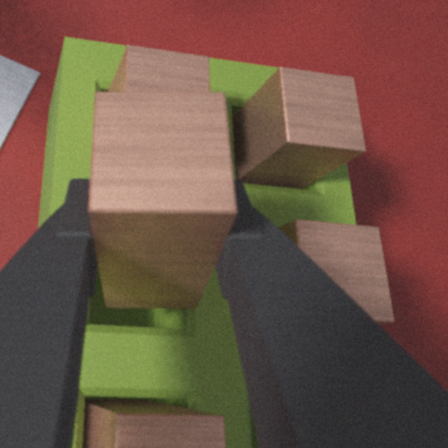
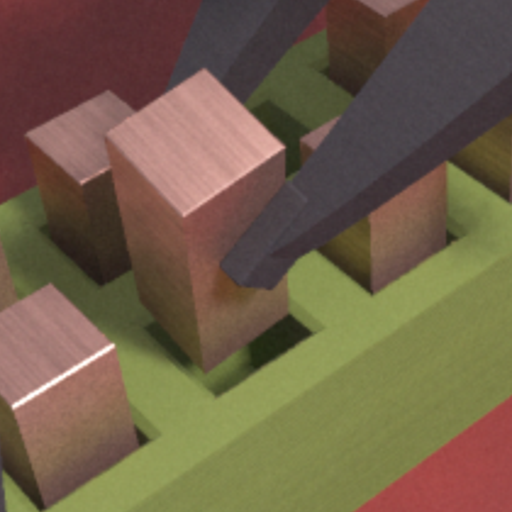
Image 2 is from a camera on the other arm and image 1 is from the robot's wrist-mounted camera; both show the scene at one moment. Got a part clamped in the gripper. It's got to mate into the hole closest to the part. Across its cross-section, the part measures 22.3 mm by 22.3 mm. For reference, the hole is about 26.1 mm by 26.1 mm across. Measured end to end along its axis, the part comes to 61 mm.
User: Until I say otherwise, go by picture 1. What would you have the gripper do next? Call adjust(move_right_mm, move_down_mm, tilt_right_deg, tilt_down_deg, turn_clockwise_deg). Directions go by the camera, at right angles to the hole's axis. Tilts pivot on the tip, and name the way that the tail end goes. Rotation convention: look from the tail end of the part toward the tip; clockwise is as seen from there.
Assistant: adjust(-1.2, 1.7, 13, 7, 0)
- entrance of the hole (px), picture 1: (140, 274)
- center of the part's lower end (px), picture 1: (150, 264)
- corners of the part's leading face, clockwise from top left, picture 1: (108, 223), (191, 224), (196, 309), (106, 307)
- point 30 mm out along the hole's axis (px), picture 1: (175, 252)
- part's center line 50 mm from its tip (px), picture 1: (158, 178)
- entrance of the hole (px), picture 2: (226, 324)
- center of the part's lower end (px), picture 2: (214, 308)
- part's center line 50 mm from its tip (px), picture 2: (198, 176)
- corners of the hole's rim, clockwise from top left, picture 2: (141, 321), (237, 262), (313, 326), (214, 390)
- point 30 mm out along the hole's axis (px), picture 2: (211, 221)
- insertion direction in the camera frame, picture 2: [0.05, 0.69, 0.72]
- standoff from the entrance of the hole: 5.4 mm
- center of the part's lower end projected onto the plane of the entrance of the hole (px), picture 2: (216, 325)
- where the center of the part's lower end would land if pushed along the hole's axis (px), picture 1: (145, 268)
